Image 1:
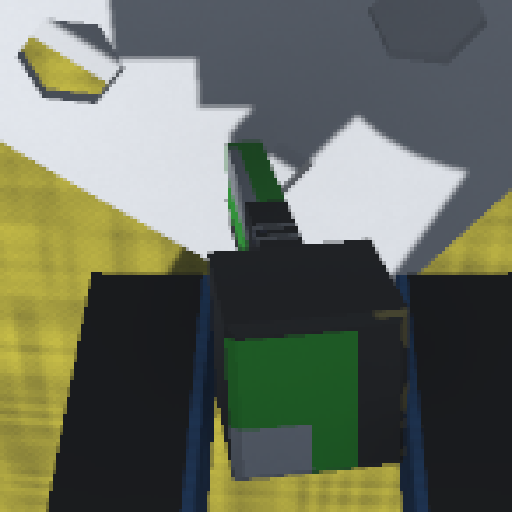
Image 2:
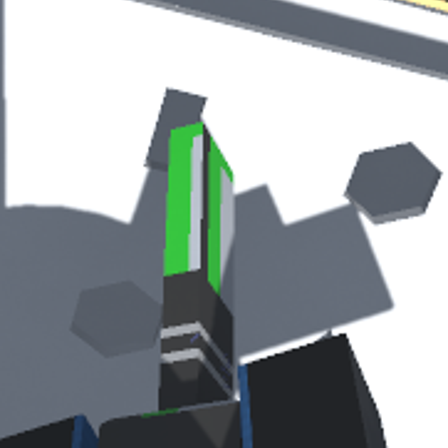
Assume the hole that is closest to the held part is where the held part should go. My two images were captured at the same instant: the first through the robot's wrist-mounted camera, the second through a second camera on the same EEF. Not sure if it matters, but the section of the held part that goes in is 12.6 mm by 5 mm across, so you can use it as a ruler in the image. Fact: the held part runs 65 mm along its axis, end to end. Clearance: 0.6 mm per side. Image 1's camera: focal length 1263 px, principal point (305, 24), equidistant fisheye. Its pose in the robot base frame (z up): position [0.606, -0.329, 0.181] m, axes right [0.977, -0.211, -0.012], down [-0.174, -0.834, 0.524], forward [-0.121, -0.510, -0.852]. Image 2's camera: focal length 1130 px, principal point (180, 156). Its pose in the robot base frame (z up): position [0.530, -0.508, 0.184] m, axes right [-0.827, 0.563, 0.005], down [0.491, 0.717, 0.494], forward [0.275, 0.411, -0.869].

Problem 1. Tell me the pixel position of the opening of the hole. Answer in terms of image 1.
(269, 182)
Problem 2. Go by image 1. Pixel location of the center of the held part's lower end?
(245, 183)
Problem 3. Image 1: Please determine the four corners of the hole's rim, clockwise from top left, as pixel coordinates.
(280, 142), (314, 163), (258, 219), (225, 200)
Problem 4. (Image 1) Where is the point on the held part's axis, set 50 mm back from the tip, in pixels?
(297, 336)
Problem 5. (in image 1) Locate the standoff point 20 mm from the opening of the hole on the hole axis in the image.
(264, 274)
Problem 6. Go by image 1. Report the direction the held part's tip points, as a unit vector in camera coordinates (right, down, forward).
[-0.16, -0.21, 0.96]
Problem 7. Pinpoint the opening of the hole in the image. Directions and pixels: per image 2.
(174, 132)
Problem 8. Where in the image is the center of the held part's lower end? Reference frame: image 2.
(202, 152)
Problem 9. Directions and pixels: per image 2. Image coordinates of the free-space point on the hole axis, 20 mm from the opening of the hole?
(175, 203)
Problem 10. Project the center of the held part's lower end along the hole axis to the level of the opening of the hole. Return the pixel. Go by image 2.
(202, 140)
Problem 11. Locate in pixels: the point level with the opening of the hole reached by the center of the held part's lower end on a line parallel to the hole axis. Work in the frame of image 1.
(246, 167)
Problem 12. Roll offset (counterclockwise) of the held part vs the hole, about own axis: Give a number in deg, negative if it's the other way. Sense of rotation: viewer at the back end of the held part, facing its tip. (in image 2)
37
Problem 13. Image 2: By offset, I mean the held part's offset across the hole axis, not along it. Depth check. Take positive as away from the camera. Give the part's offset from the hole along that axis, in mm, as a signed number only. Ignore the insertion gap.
+1.4
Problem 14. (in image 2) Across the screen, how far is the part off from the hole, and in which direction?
4.1 mm to the right
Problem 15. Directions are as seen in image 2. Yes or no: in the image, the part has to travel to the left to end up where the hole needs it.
Yes
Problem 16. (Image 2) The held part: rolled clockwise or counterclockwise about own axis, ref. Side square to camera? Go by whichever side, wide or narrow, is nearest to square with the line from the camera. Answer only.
counterclockwise
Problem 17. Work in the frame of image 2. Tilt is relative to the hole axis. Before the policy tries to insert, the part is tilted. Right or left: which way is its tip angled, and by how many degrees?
Right, 2 degrees
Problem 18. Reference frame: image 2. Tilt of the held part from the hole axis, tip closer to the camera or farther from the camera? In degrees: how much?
closer, 21°
